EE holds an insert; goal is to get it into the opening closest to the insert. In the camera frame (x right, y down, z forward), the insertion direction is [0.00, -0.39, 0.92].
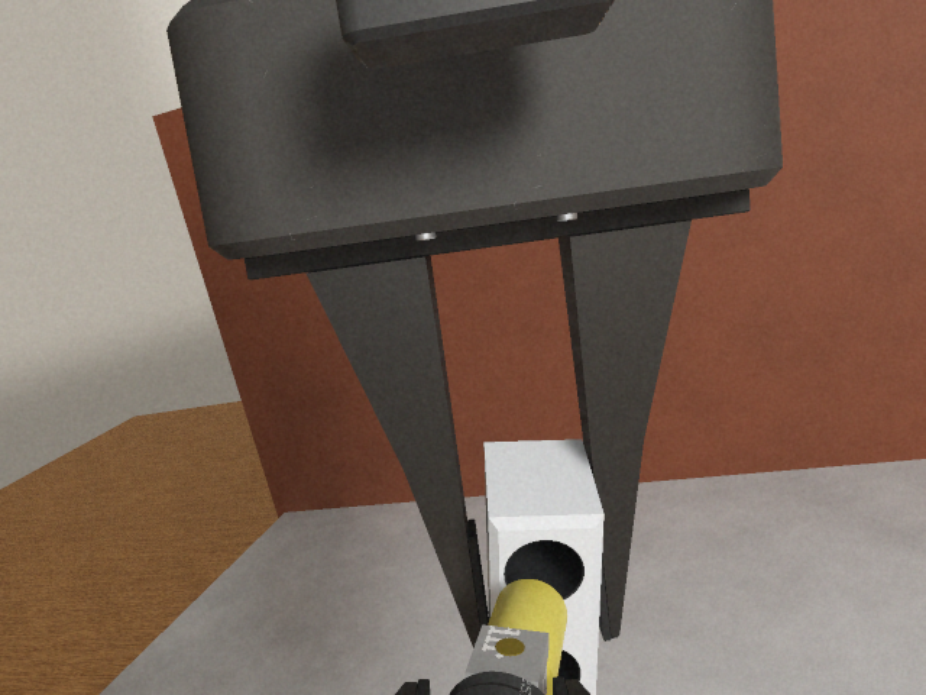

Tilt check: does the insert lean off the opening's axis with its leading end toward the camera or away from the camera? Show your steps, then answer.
Leading end at [531, 610]
20 mm back along its center line: [518, 659]
If it were straight, that would be at [539, 674]
The difference has a component of 14.3 px toward the camera
At about 3.44 px/mm, that's 14.3 / 3.44 = 4.2 mm
Its tail end leans asin(4.2 / 20) = 12° that way, so its leading end points away from the camera
=> Away
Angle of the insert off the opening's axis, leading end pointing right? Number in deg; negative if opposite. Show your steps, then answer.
Leading end at [531, 610]
20 mm back along its center line: [518, 659]
If it were straight, that would be at [539, 674]
The difference has a component of 18.4 px left
At about 4.53 px/mm, that's 18.4 / 4.53 = 4.1 mm
Its tail end leans asin(4.1 / 20) = 12° that way, so its leading end points right
=> 12
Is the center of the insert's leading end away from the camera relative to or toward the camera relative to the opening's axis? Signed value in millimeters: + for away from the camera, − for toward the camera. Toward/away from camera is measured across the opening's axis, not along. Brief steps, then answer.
Leading end at [531, 610], opening at [544, 573]
Gap along the axis ≈ 8.5 mm
Pushed straight in, it lands at [528, 586]
Its miss has a component of 11.7 px away from the camera
Scale that way ≈ 3.15 px/mm
Offset = 11.7 / 3.15 = 3.7 mm
=> 3.7
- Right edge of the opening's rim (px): [582, 568]
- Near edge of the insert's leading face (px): [528, 578]
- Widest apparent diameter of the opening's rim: 77 px
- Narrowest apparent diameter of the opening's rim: 62 px
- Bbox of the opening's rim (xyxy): [505, 541, 582, 603]
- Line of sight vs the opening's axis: 40 degrees
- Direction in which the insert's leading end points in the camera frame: [0.23, -0.21, 0.95]
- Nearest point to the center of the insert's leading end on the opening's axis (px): [547, 596]
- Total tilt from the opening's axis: 17 degrees
